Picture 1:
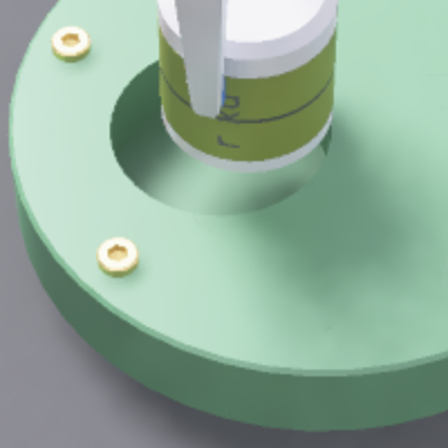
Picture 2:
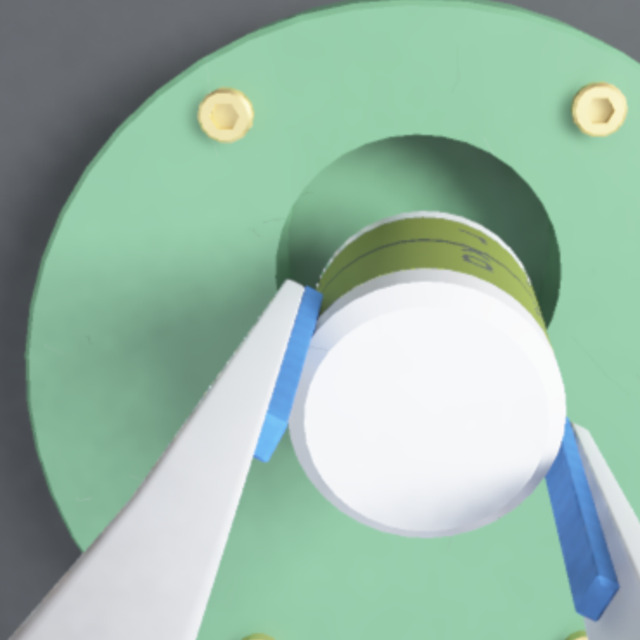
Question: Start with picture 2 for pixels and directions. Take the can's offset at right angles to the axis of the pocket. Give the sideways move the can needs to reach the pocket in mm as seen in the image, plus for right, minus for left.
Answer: -0.8 mm
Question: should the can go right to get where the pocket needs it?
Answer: no
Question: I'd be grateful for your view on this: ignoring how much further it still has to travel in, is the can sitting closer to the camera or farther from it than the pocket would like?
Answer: farther
